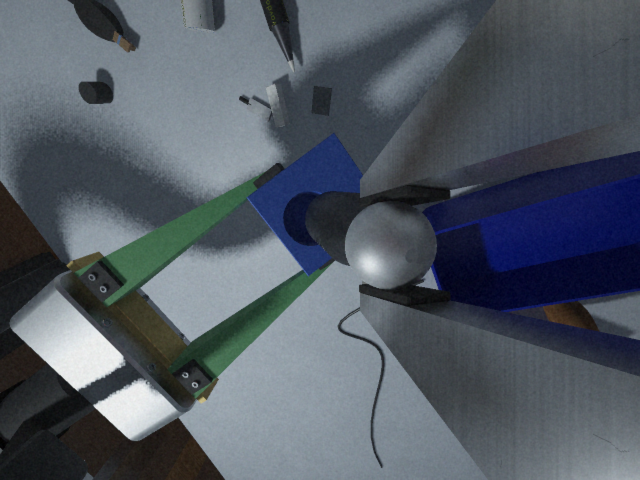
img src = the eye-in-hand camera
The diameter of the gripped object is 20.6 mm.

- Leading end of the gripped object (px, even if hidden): (332, 219)
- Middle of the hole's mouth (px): (310, 218)
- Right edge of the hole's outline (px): (337, 218)
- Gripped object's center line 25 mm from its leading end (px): (354, 229)
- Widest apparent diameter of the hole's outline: 55 px
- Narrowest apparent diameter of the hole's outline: 54 px
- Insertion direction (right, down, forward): [-0.16, -0.10, 0.98]
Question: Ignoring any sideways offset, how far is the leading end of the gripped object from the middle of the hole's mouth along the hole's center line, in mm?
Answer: Unclear from nearly end-on: probably 14 to 27 mm. A side view would help.
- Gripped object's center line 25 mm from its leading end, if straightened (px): (349, 219)
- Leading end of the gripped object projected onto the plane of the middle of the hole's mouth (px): (324, 218)
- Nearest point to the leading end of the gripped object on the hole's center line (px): (316, 218)
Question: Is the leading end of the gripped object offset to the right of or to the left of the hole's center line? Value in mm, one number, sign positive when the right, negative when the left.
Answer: 6
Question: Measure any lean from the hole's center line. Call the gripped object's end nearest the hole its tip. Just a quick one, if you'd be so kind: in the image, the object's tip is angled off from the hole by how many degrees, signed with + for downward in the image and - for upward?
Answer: -6°
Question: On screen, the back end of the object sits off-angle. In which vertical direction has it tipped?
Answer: Down
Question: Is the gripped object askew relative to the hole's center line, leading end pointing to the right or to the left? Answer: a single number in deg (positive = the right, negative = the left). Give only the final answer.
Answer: -3
